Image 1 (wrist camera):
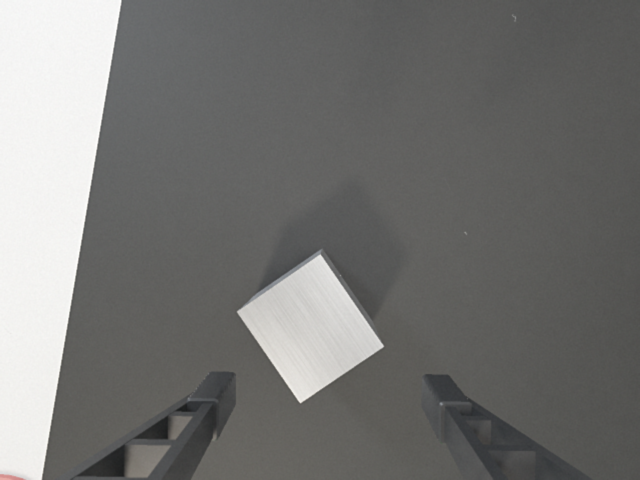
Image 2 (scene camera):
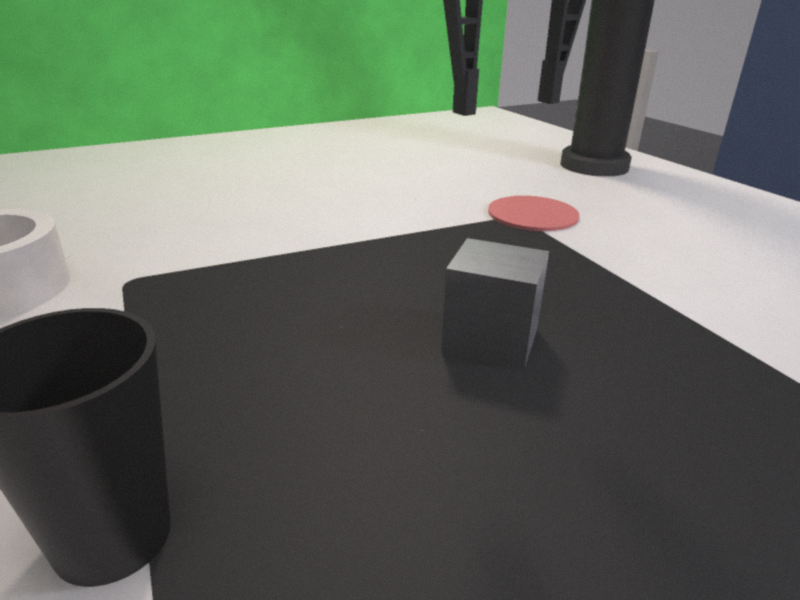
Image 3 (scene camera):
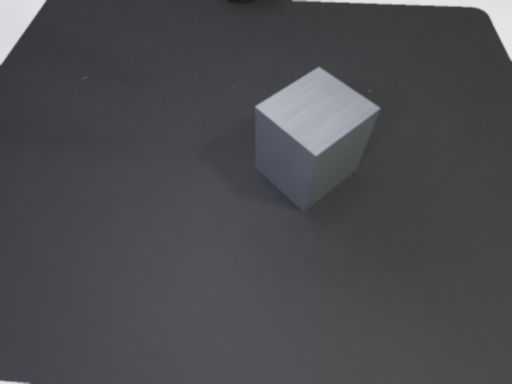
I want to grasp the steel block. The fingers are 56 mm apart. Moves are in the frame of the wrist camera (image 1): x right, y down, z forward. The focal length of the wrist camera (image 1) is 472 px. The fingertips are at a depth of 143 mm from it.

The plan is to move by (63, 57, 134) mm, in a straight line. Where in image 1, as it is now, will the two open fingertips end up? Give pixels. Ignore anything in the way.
(384, 414) and (480, 415)

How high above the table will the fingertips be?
27 mm

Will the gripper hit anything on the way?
No

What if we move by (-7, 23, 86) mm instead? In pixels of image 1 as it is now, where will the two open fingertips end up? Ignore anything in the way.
(252, 381) and (368, 382)

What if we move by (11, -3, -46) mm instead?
(247, 444) and (521, 449)

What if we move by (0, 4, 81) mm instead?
(266, 343) and (384, 345)

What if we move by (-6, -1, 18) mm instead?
(228, 368) and (391, 370)

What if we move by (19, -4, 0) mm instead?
(299, 376) and (485, 378)

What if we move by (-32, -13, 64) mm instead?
(190, 313) and (317, 314)

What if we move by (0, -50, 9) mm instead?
(241, 225) and (415, 226)

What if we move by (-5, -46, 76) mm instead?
(253, 238) and (374, 239)
